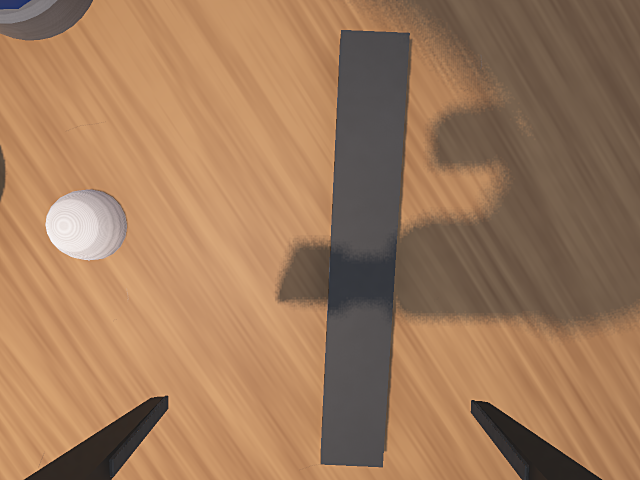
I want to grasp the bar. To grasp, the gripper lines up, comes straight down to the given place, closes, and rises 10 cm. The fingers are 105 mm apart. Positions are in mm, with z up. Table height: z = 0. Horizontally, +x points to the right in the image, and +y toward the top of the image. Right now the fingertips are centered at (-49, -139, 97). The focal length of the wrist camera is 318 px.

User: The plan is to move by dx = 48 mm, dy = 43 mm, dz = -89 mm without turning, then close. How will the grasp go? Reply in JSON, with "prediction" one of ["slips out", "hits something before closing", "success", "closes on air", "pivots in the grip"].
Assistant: {"prediction": "success"}
